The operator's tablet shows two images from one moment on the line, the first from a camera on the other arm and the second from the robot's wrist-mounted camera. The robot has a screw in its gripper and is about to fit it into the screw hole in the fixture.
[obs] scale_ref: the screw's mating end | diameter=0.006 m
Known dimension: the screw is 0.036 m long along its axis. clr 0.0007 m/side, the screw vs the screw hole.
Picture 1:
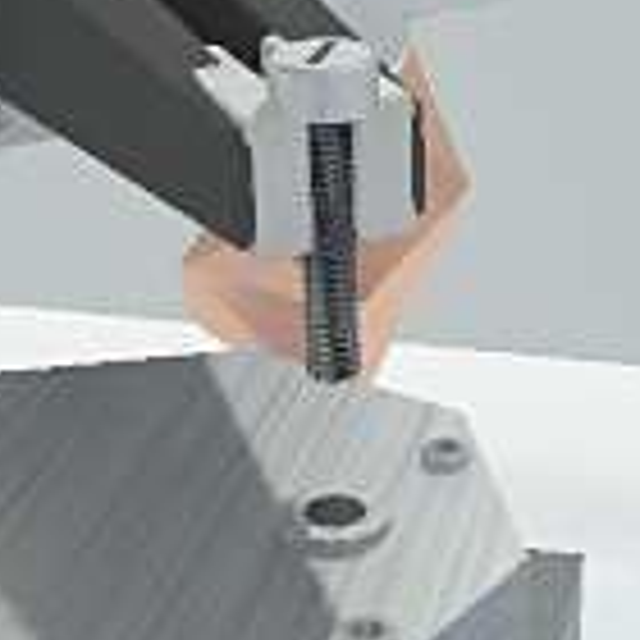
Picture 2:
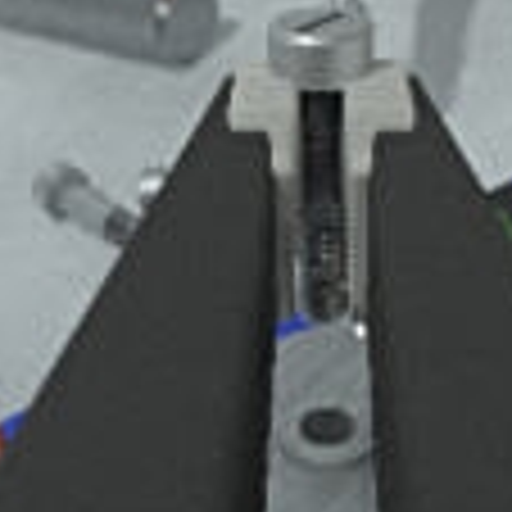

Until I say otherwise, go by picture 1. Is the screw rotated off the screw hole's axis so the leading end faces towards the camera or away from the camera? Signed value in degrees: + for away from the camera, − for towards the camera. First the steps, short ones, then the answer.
If it were straight, the screw would be seen about 64° from end-on
It's seen about 64° from end-on
Its rear end leans 64 - 64 = 0°
So: 0
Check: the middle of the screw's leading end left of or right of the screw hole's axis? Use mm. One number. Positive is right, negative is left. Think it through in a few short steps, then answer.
Leading end at (334, 374), screw hole at (334, 511)
Gap along the axis ≈ 17.1 mm
Pushed straight in, it lands at (340, 509)
Its miss has a component of 5.5 px right
Scale that way ≈ 8.87 px/mm
Offset = 5.5 / 8.87 = 0.6 mm
So: 0.6
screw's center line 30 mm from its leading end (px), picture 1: (323, 110)
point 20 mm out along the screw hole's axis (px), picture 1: (327, 351)
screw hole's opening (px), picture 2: (327, 426)
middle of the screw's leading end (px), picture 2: (322, 310)
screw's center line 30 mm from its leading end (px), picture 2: (321, 75)
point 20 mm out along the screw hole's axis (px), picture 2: (327, 290)
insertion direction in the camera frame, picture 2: [0.00, 0.93, 0.38]
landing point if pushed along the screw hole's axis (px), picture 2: (322, 426)
